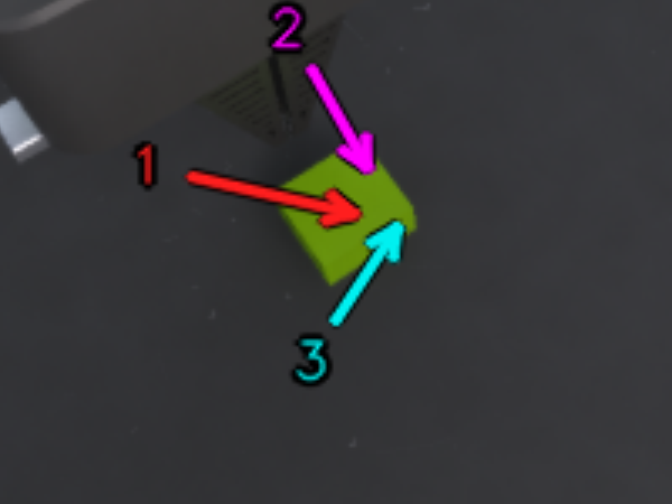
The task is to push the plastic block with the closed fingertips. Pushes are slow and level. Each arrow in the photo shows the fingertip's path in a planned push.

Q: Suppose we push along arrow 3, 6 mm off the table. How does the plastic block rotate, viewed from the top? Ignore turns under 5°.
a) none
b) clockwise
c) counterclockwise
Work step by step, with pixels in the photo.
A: The push goes from (335, 320) to (397, 227).
In the photo, it goes mostly up.
The center of mass is at (345, 210).
The push's line passes right of the center of mass.
Pushing up, right of the center of mass, turns it counterclockwise.
Answer: c
